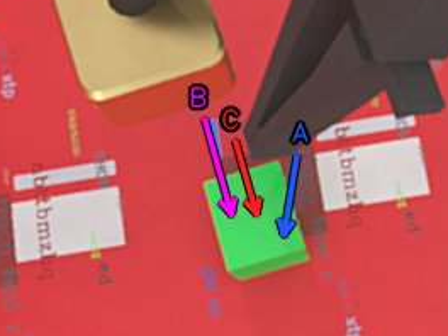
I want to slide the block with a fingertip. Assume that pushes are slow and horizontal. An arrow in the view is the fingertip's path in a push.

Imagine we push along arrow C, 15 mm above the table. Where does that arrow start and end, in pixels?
From (235, 141) to (256, 213)

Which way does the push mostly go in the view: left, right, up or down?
down

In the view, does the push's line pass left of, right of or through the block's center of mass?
Through it

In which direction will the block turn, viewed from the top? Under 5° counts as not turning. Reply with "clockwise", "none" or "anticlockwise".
none
